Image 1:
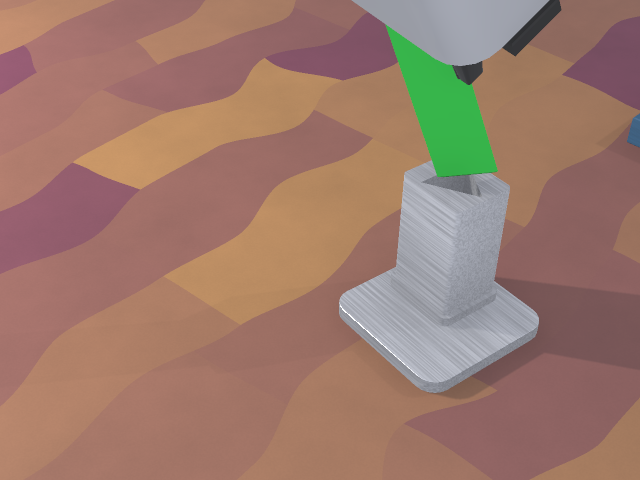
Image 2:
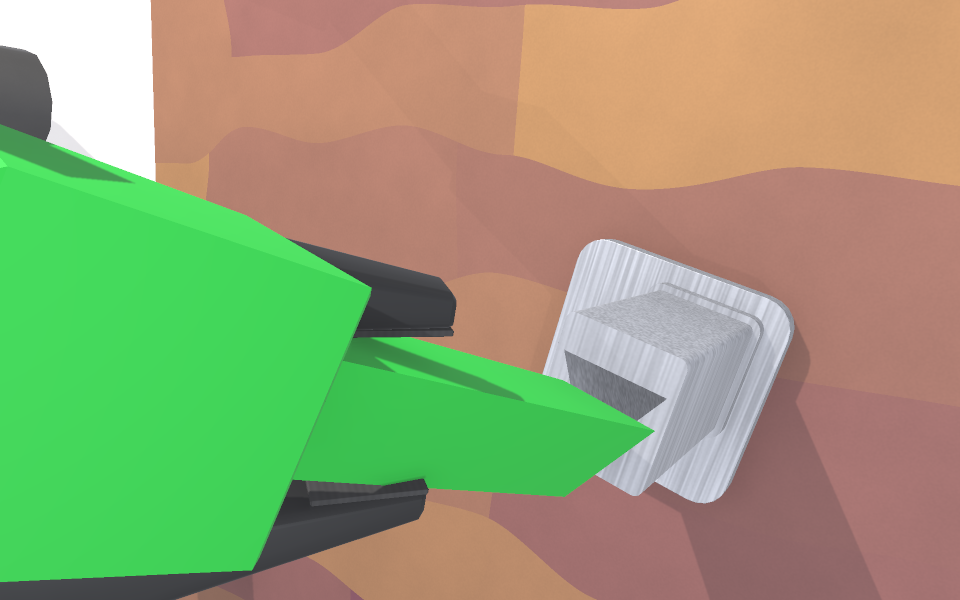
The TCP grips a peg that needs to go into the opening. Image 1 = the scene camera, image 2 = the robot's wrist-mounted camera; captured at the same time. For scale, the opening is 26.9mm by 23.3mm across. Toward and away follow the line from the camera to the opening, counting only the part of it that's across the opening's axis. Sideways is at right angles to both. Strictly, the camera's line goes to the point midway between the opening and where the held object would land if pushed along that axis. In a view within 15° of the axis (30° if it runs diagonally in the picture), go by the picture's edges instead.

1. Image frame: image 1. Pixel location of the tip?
(472, 166)
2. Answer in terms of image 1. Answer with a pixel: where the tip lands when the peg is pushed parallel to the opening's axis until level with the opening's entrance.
(470, 182)
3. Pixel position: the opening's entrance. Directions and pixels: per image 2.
(603, 402)
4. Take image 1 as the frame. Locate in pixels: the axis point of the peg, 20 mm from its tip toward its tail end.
(459, 125)
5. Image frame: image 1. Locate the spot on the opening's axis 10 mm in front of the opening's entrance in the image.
(459, 160)
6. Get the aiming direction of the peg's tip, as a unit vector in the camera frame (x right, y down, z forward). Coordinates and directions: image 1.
[0.34, 0.78, 0.53]
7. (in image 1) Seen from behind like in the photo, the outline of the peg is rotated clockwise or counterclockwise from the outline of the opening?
counterclockwise
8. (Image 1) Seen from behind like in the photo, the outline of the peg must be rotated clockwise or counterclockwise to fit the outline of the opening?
clockwise
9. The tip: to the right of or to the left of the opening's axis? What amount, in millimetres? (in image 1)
5.6 mm right
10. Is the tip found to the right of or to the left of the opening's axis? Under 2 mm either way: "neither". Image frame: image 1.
right
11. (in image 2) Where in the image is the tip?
(595, 435)
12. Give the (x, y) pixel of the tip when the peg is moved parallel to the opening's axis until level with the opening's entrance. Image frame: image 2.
(610, 426)
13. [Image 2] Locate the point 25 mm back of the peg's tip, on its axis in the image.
(526, 422)
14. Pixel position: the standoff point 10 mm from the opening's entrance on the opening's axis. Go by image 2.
(584, 413)
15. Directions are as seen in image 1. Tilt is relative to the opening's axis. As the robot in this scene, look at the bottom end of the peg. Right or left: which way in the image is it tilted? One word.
right
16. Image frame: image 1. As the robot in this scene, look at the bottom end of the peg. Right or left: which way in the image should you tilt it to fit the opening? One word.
left
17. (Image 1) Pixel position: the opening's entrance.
(456, 180)
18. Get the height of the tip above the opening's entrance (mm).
8.2
